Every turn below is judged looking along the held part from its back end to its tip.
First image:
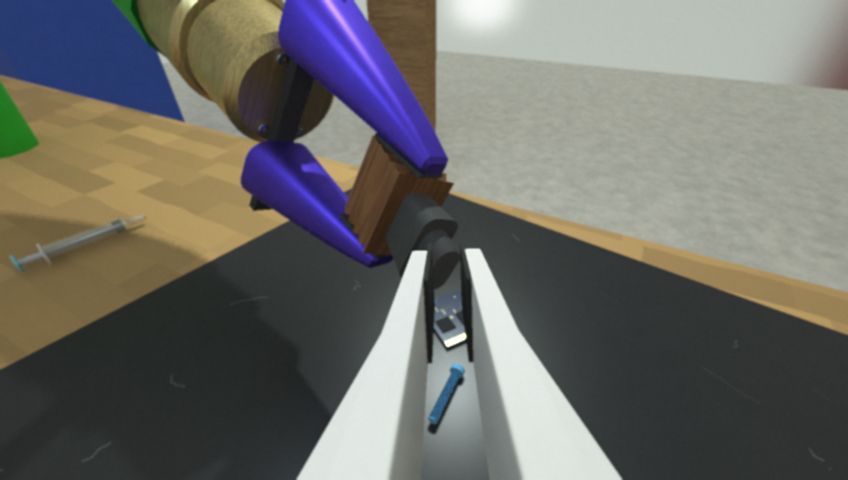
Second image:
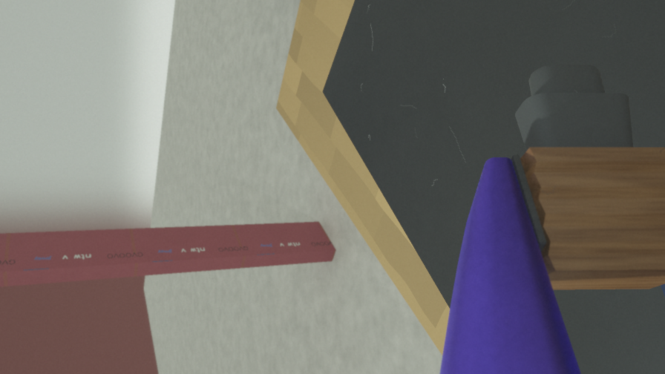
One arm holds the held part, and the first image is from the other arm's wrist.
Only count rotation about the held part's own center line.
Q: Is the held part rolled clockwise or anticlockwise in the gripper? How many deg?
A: Clockwise, 2°
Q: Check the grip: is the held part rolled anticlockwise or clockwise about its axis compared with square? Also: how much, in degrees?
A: Clockwise, 2°
